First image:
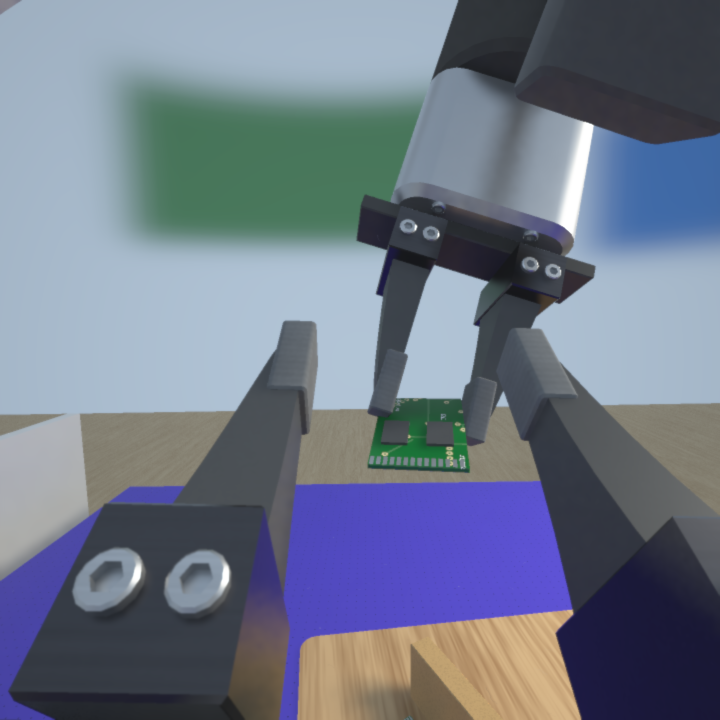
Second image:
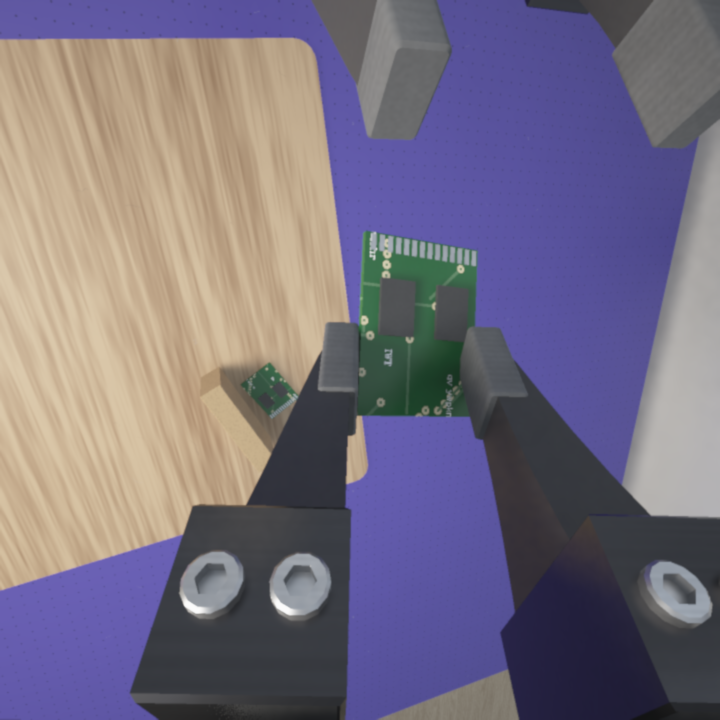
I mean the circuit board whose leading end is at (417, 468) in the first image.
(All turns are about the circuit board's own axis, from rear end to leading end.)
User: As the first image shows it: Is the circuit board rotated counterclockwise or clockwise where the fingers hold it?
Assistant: Counterclockwise

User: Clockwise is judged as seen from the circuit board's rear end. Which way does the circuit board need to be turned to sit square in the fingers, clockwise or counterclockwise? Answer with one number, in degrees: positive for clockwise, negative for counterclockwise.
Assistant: -20

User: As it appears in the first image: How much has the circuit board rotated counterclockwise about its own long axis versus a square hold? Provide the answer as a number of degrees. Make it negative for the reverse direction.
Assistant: 20
